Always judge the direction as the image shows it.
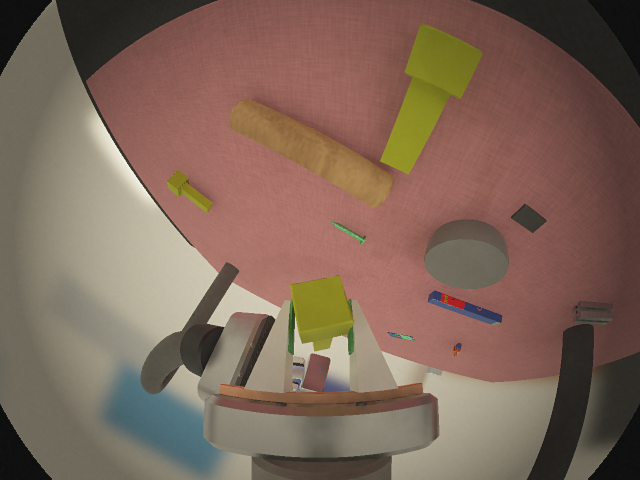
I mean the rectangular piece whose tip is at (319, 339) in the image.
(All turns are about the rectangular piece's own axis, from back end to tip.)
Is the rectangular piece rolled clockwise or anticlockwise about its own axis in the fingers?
anticlockwise
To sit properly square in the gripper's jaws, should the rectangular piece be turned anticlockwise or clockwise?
clockwise
